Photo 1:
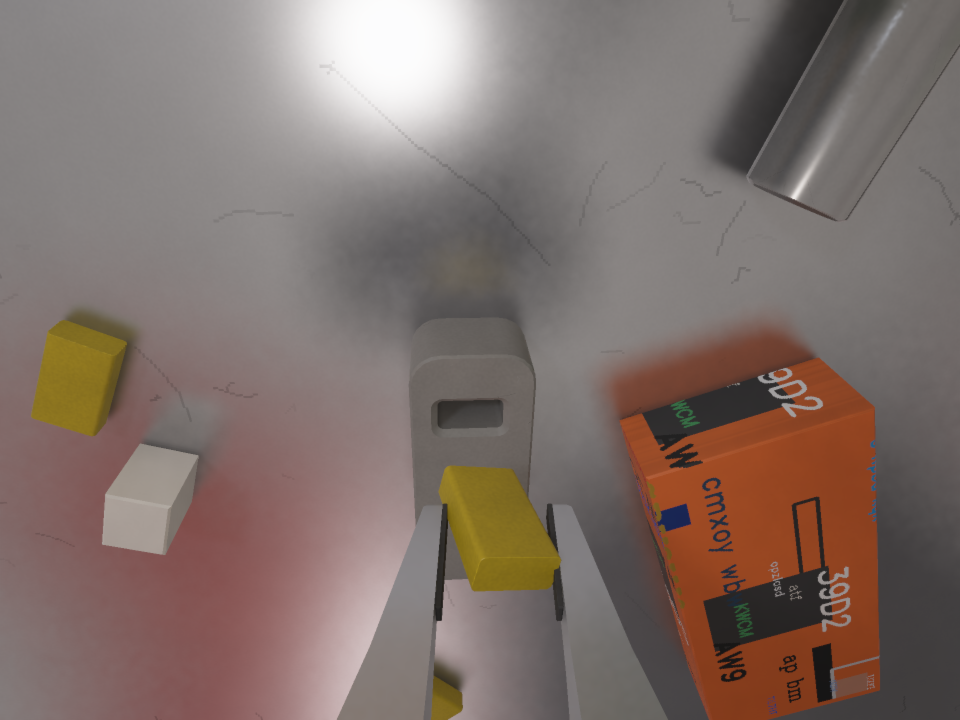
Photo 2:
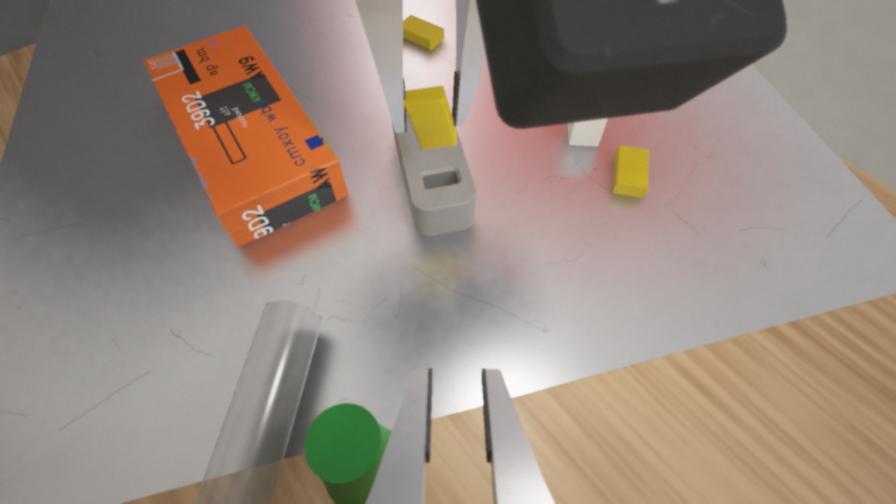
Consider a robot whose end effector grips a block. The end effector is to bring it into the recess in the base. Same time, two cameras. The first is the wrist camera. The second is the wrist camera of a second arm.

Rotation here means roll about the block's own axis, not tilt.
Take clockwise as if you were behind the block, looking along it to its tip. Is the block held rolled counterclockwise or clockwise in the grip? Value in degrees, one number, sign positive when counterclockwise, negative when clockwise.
-15
